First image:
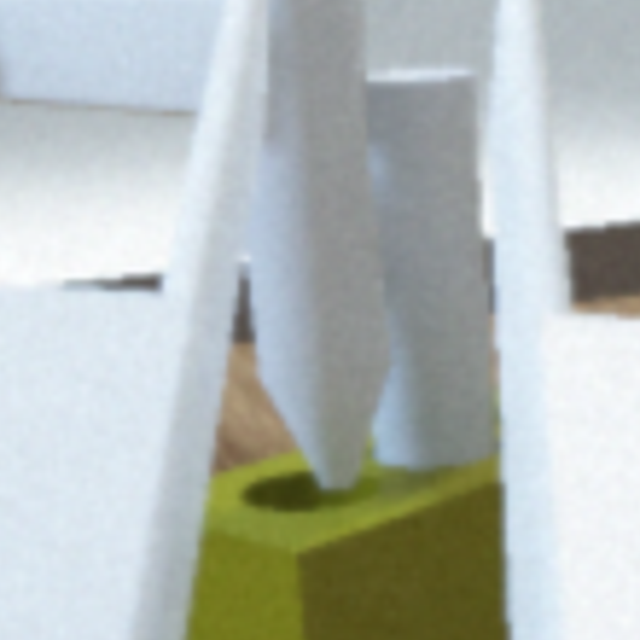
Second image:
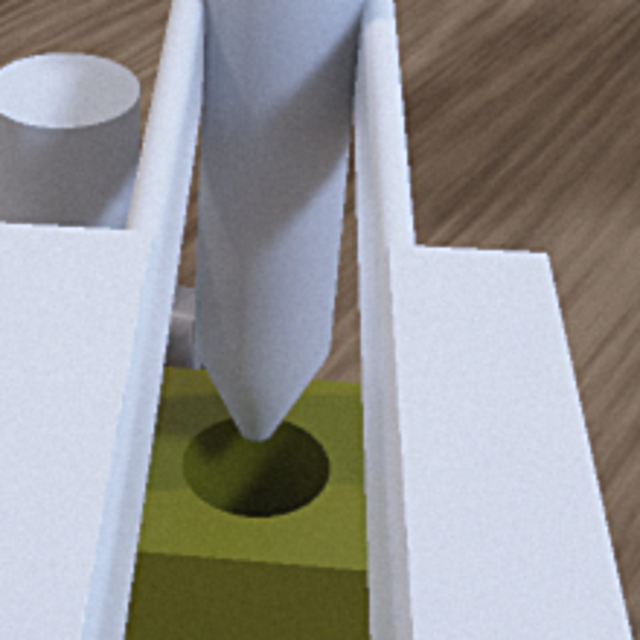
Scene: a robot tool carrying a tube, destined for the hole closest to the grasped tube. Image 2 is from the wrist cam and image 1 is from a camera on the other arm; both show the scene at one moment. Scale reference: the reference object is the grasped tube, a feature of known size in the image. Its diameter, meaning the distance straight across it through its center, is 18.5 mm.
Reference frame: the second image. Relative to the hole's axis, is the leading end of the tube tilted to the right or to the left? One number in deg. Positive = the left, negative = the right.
0
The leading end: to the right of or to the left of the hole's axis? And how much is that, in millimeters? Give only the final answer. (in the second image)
0 mm
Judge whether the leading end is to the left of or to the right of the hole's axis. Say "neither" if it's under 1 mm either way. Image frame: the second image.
neither
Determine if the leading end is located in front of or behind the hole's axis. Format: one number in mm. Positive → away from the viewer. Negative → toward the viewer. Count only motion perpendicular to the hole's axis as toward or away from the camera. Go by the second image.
6
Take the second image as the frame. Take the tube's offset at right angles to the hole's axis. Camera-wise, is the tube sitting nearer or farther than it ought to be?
farther
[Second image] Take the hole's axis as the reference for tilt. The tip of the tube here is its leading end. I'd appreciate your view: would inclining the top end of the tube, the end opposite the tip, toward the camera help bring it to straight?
No
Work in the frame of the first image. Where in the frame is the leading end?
(339, 485)
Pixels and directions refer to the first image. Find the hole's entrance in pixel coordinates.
(310, 490)
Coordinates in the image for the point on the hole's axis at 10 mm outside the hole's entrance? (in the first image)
(305, 423)
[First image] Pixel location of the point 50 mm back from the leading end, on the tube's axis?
(299, 133)
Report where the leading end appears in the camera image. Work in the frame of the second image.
(256, 429)
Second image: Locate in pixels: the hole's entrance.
(256, 464)
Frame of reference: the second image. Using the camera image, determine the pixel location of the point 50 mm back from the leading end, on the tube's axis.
(275, 132)
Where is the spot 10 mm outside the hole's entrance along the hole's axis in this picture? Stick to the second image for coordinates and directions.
(259, 408)
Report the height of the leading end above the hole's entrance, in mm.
2 mm
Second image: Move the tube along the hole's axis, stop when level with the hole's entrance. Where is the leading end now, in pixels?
(255, 437)
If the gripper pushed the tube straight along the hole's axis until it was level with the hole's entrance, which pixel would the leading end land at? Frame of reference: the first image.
(340, 495)
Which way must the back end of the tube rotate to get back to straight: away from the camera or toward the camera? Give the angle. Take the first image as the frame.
Toward the camera, 2°
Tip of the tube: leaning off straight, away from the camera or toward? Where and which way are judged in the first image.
Toward
